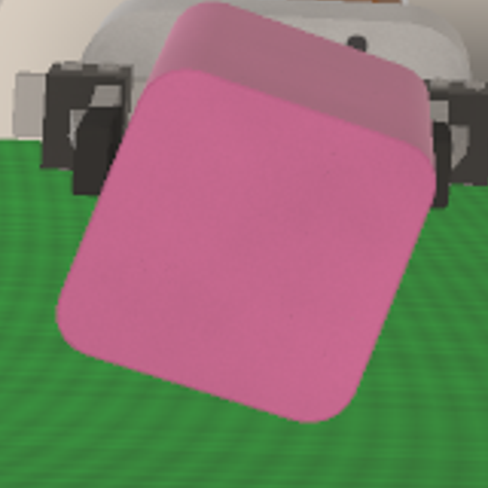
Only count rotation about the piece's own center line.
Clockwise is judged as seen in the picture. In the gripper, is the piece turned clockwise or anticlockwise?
Clockwise
